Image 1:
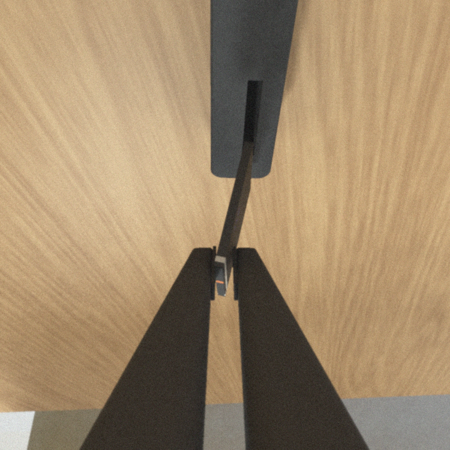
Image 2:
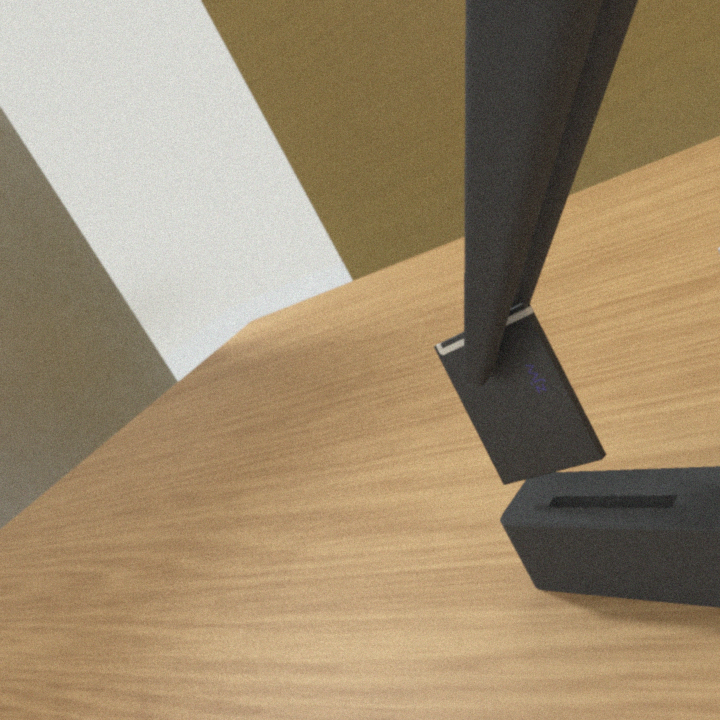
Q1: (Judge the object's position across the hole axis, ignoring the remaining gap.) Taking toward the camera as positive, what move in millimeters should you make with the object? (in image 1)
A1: 9.0 mm
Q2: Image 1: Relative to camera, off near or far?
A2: Far
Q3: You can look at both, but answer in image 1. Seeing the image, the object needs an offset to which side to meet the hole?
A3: The right
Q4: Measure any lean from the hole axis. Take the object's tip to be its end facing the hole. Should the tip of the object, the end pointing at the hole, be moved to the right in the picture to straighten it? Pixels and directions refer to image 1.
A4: No
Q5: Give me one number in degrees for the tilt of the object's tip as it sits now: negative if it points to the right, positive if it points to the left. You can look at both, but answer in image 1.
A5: -14°
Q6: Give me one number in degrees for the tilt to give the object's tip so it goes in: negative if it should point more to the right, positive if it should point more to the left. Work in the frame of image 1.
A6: +14°
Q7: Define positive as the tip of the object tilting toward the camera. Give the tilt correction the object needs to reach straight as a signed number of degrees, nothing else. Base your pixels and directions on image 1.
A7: -10
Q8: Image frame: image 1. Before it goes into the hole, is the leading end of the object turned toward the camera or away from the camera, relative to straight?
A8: toward
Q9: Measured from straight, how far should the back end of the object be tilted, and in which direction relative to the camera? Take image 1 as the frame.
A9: 10°, toward the camera
